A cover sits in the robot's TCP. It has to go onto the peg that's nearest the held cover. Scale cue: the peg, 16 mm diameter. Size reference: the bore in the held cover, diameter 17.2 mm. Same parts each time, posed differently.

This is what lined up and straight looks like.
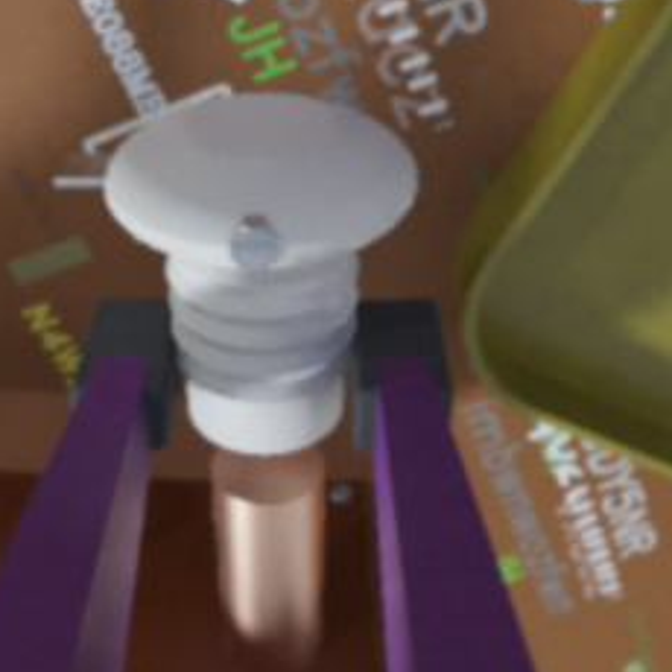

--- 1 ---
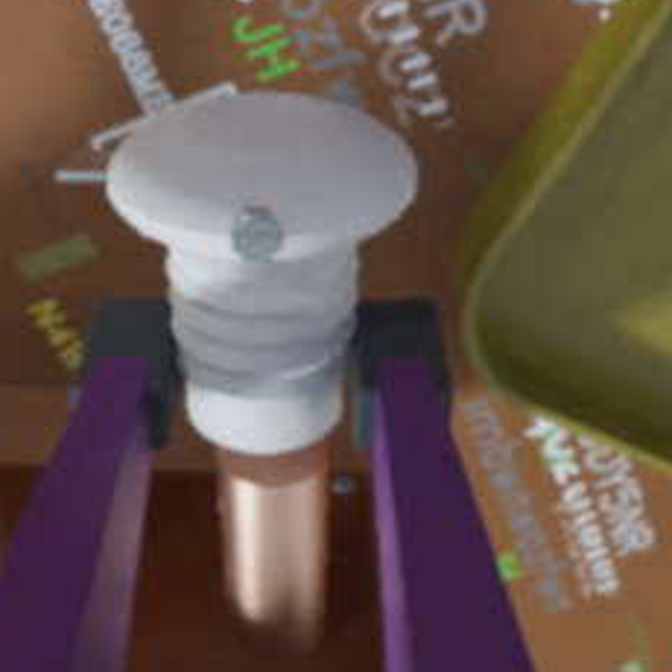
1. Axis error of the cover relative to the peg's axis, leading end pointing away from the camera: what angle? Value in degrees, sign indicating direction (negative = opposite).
-1
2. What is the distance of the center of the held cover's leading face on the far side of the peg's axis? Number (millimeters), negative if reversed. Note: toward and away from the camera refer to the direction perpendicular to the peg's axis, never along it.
-4.4
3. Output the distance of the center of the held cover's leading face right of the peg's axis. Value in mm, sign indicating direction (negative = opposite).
-0.9
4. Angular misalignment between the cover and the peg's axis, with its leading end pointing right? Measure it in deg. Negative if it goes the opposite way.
0
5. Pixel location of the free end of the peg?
(272, 449)

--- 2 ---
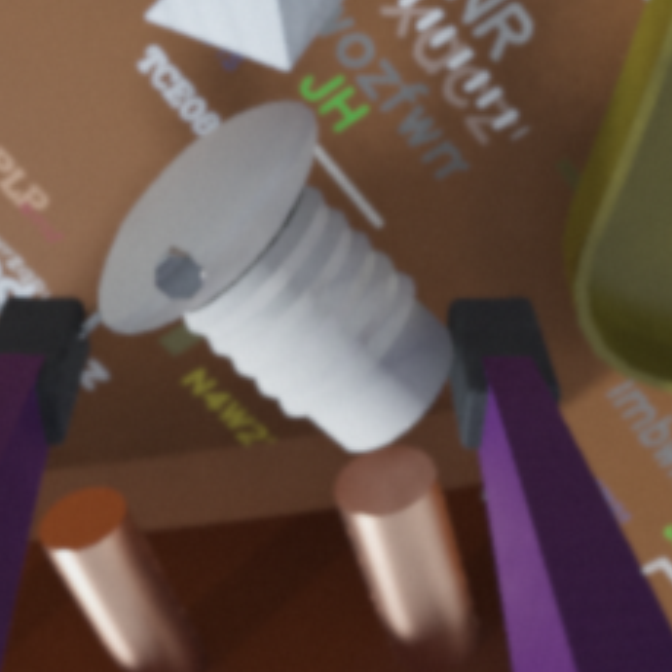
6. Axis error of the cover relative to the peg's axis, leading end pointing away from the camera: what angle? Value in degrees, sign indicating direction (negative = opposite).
-9
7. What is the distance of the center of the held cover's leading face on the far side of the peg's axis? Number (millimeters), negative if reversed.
-11.2
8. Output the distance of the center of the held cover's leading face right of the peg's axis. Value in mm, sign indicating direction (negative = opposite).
5.6
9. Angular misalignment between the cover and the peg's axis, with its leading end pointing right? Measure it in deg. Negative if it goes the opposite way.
28
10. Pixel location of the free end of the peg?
(384, 480)

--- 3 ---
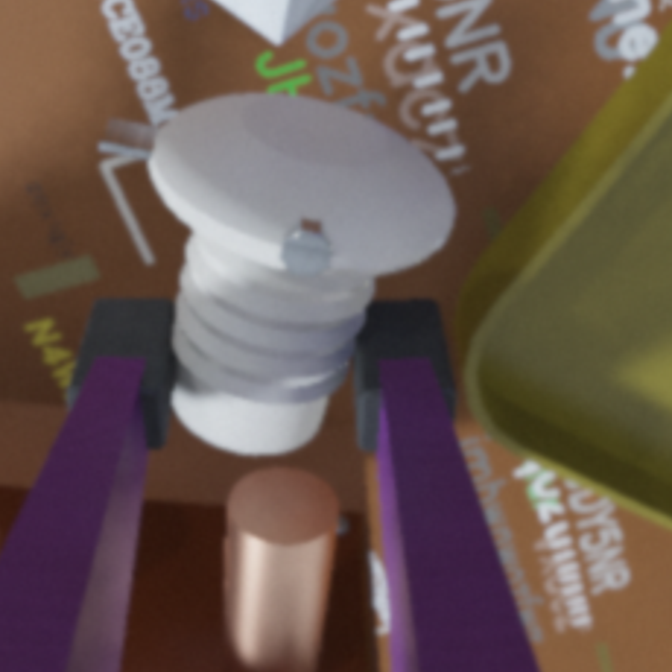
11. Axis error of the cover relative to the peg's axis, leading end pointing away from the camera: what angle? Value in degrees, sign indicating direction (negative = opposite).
0
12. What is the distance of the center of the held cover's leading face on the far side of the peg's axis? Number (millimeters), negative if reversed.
1.2
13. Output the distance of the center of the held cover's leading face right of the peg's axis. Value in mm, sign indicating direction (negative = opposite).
-6.2
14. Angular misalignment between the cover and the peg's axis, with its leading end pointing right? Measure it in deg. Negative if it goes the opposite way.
-9
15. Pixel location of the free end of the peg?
(283, 505)

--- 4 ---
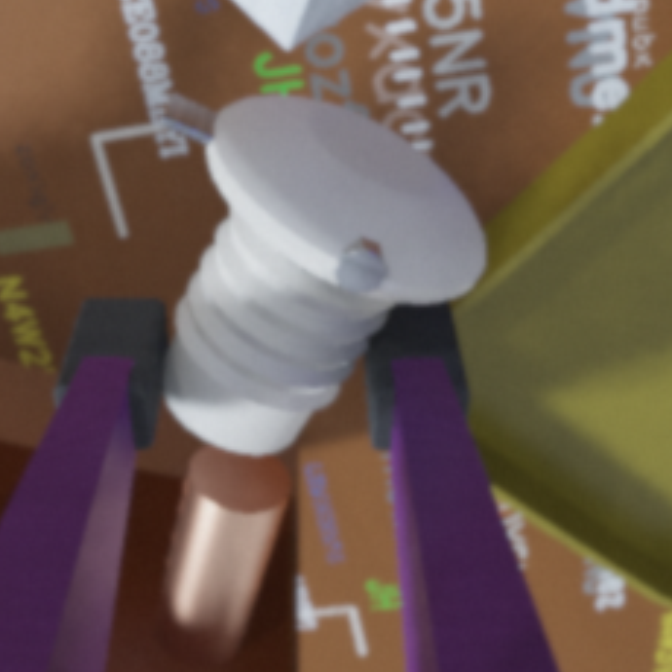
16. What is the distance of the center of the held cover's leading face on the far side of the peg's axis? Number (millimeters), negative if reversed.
-9.6
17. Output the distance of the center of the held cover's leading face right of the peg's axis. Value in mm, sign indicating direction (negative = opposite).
-4.4
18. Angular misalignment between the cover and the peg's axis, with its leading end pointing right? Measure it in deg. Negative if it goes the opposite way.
-13
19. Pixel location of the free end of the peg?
(240, 476)

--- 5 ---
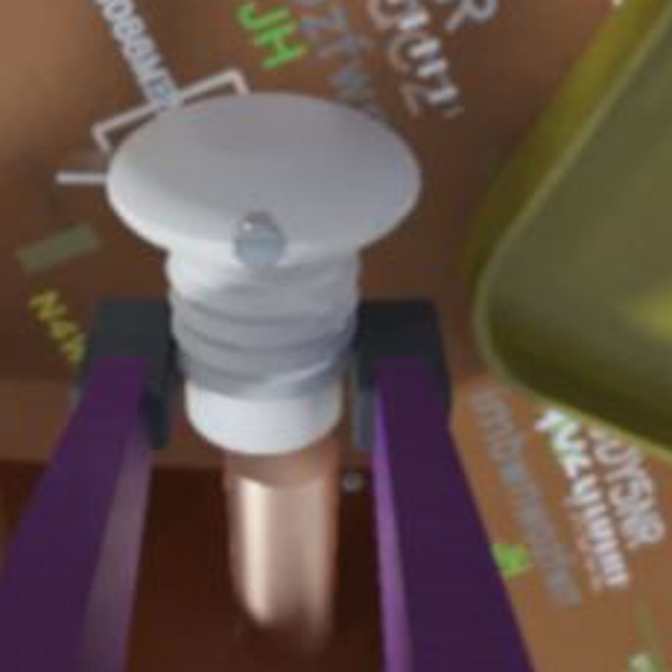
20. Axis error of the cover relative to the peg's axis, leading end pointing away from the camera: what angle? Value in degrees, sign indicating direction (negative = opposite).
0
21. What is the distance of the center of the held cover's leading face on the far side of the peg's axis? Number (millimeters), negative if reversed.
-1.0
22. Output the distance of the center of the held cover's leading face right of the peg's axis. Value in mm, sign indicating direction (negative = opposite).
-2.2
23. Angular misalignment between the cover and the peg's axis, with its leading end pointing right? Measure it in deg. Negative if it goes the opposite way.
-1
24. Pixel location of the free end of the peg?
(281, 448)

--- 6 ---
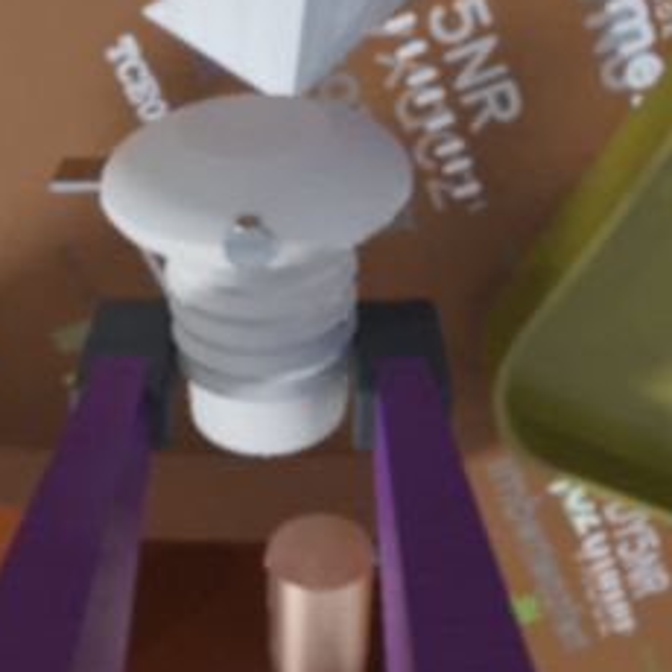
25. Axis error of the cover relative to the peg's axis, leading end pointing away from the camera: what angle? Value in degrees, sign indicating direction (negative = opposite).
0
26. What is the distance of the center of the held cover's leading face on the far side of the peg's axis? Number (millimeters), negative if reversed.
1.2
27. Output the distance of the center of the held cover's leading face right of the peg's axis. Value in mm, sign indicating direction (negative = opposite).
-7.2
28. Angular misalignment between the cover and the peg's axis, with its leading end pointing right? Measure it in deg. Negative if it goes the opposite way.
2
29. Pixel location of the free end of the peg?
(320, 552)

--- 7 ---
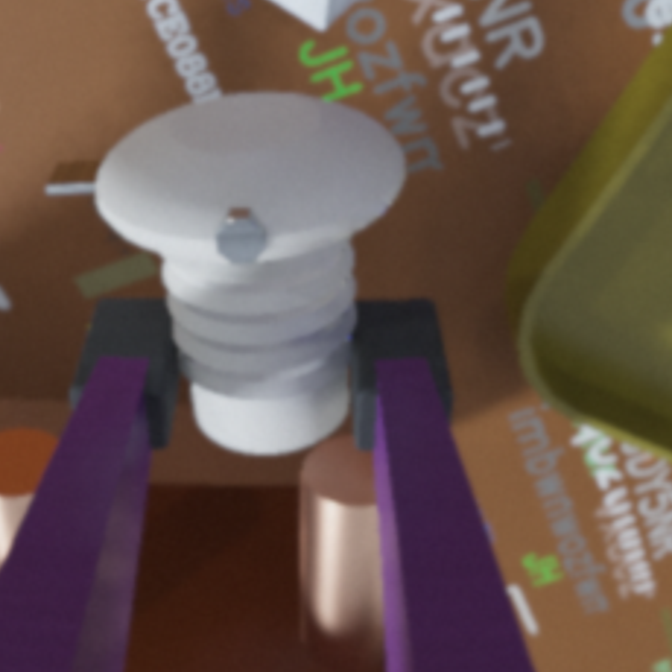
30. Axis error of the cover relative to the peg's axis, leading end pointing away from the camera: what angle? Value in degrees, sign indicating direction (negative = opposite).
-1
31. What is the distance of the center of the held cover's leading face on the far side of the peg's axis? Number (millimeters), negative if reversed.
-6.3
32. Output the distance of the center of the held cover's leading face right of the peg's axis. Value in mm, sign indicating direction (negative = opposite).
-12.0
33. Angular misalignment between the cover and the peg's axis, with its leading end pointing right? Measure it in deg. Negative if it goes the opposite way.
4
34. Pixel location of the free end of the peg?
(356, 469)
